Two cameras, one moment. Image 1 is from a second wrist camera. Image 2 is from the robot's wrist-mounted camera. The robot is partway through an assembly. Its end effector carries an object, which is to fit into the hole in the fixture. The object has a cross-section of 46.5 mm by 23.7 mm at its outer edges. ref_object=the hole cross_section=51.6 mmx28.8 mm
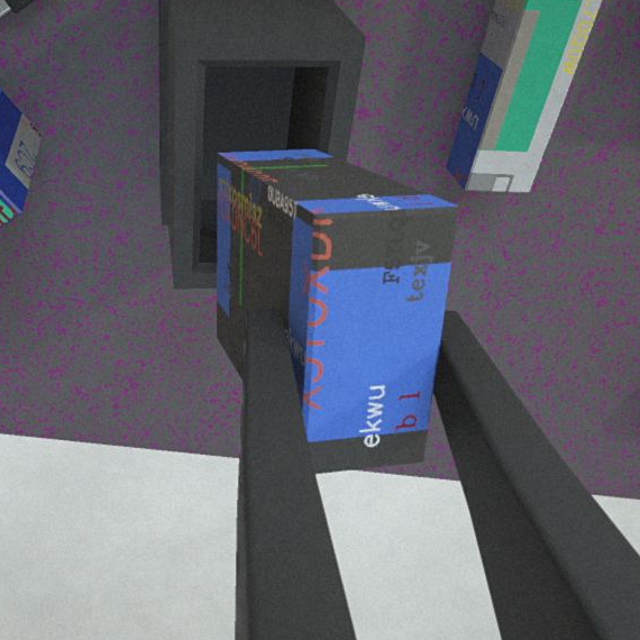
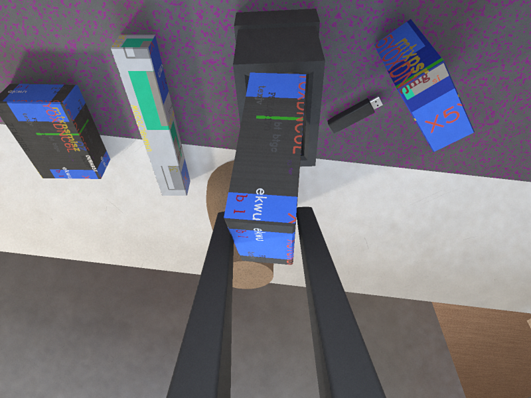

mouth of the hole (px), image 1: [259, 176]
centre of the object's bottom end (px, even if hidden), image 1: [262, 246]
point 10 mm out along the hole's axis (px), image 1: [265, 193]
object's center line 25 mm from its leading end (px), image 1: [293, 274]
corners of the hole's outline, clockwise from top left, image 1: [205, 69], [331, 69], [304, 265], [199, 266]
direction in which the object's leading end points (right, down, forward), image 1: [-0.18, -0.40, 0.90]
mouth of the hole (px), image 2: [279, 122]
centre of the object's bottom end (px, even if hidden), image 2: [279, 110]
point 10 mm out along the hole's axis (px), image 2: [280, 133]
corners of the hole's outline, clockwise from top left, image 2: [249, 78], [309, 75], [304, 157], [256, 159]
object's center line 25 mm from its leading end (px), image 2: [274, 152]
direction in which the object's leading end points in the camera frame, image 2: [0.11, -0.89, 0.45]
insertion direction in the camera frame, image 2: [0.00, -0.74, 0.67]
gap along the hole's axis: 10.3 mm
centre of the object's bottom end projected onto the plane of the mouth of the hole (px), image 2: [278, 99]
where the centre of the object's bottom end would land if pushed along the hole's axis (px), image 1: [256, 226]
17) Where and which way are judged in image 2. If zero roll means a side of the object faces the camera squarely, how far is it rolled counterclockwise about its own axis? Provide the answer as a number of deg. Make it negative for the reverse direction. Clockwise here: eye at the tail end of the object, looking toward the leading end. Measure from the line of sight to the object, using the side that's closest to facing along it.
+6
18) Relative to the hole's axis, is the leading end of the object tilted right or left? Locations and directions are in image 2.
right
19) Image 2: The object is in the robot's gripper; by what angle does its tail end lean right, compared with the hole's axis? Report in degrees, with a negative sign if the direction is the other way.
-7
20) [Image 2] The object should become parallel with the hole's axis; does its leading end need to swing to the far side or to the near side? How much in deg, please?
14° to the far side
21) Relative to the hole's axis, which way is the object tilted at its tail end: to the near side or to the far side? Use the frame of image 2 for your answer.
far side
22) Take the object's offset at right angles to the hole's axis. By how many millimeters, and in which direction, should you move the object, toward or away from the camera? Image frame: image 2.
14.0 mm away from the camera
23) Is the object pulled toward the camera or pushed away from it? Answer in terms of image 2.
pulled
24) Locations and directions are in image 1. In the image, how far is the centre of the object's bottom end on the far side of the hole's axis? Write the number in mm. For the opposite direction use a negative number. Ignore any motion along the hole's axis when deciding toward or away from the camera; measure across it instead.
+13.3
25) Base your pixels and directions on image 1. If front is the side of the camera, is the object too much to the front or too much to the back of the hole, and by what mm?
Too much to the back, 13.3 mm.
